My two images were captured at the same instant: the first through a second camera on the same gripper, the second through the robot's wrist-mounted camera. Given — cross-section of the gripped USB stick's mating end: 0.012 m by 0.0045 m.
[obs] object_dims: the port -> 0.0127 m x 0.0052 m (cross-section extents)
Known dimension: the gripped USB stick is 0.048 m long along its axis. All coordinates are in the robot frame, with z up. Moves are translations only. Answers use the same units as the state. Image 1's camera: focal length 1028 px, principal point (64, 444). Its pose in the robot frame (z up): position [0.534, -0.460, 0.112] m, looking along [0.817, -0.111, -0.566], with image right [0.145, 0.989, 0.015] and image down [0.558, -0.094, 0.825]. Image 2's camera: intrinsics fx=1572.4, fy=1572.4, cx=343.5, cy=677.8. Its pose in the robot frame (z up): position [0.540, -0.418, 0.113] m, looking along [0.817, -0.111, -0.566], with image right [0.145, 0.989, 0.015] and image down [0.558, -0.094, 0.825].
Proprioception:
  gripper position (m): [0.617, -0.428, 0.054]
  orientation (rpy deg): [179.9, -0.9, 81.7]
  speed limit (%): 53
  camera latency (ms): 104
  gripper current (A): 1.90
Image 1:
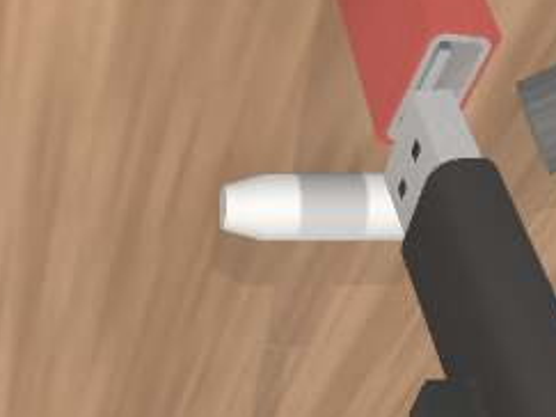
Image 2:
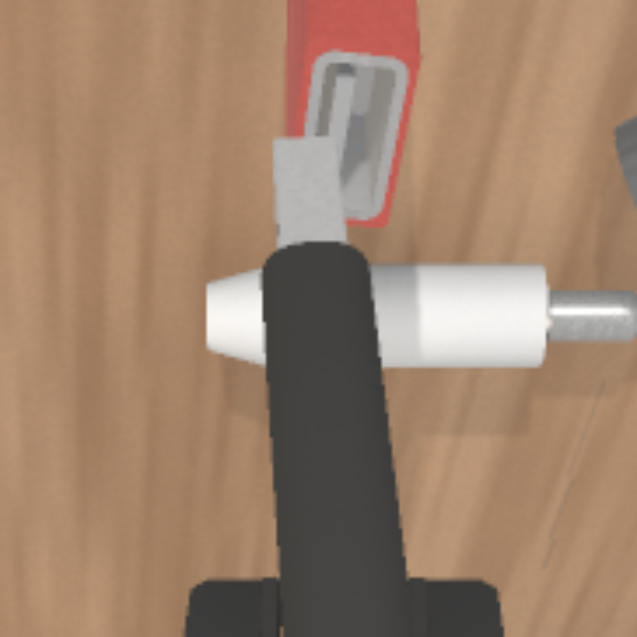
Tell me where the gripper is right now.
[0.617, -0.428, 0.054]
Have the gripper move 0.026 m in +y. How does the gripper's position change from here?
[0.000, 0.026, 0.000]
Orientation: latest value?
[179.9, -0.9, 81.7]
